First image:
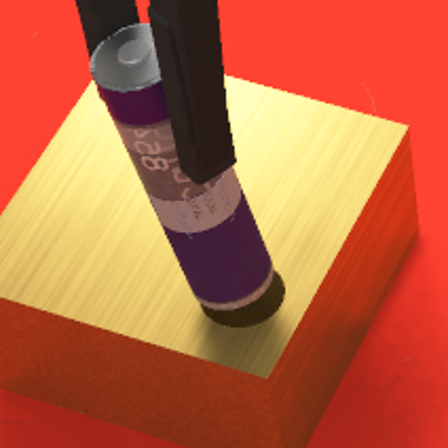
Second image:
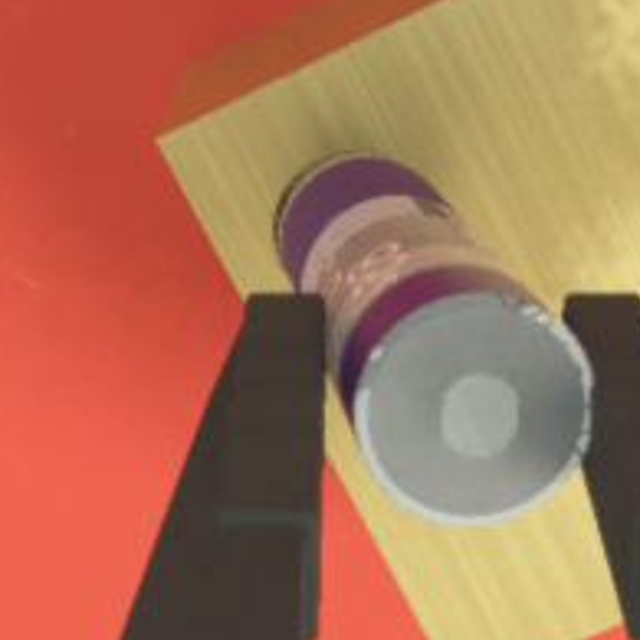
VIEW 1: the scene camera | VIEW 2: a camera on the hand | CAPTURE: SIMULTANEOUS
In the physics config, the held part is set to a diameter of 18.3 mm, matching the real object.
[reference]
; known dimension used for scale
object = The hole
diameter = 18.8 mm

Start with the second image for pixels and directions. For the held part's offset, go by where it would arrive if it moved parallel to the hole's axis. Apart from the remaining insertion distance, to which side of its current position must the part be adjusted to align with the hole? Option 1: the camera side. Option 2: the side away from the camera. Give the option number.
2
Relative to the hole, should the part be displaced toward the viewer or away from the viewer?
Away from the viewer
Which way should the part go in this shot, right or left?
It should go left.
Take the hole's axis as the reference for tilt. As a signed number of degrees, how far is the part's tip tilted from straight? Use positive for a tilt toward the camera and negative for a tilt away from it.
-5°
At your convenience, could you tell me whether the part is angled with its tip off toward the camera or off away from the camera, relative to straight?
Away
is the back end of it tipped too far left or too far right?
right
